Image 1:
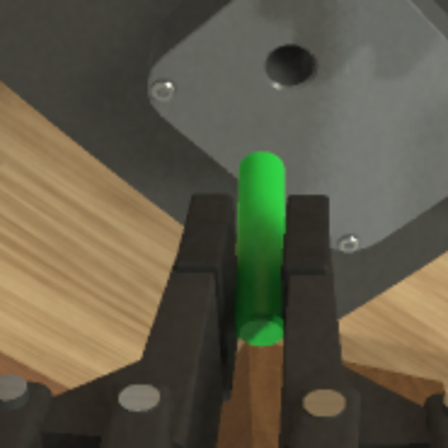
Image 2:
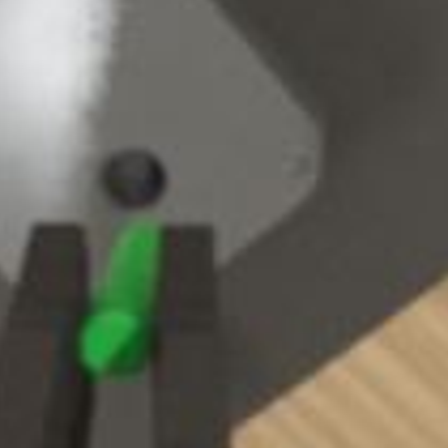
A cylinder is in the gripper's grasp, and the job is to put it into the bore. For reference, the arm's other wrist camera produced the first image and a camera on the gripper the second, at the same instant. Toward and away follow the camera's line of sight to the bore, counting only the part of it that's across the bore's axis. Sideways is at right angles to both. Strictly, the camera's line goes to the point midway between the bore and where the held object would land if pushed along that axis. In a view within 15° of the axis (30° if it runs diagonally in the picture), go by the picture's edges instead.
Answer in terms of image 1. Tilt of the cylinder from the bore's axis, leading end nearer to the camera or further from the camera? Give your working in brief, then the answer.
If it were straight, the cylinder would be seen about 40° from end-on
It's seen about 42° from end-on
Its back end leans 42 - 40 = 2° further from the camera, so its leading end points nearer to the camera
=> nearer

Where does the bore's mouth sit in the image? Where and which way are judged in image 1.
(289, 67)

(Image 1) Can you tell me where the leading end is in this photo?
(261, 165)

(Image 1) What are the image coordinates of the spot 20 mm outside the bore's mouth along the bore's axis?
(295, 128)

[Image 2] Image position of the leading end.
(149, 247)

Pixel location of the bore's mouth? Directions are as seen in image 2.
(134, 180)

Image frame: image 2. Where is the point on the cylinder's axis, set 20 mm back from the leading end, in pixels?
(132, 296)

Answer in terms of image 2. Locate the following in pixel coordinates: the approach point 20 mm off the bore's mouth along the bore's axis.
(113, 219)

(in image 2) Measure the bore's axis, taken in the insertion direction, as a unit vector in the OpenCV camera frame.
[0.07, -0.06, 1.00]

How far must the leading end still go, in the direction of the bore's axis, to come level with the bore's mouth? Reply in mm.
30.7 mm

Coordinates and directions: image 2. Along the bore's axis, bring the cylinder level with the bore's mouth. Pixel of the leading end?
(176, 184)

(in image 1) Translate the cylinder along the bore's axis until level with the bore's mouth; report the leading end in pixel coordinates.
(256, 67)
